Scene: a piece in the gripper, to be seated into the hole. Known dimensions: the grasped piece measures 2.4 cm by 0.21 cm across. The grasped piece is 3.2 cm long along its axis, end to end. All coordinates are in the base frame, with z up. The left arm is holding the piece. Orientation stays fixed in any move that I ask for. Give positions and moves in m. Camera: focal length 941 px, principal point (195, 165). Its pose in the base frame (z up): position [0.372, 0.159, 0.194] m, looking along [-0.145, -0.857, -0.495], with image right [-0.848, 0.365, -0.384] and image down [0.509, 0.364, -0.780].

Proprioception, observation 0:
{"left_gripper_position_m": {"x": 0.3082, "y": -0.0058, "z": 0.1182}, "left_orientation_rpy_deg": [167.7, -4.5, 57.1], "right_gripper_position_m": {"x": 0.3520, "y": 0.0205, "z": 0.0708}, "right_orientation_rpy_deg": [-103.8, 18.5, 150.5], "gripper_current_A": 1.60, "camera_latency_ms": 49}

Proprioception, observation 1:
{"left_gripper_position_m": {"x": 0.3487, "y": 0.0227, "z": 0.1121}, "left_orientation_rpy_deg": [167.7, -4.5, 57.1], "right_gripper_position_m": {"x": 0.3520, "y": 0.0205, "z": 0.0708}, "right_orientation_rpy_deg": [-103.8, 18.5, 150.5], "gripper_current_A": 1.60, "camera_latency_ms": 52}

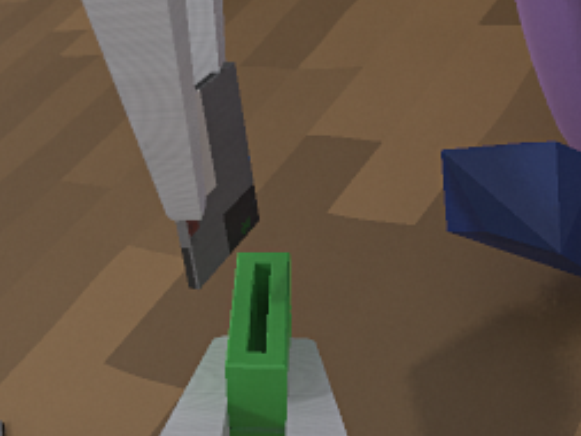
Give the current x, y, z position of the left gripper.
{"x": 0.3487, "y": 0.0227, "z": 0.1121}
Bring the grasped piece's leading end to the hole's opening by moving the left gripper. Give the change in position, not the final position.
{"x": -0.0003, "y": 0.0065, "z": -0.0085}
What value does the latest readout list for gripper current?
1.60 A
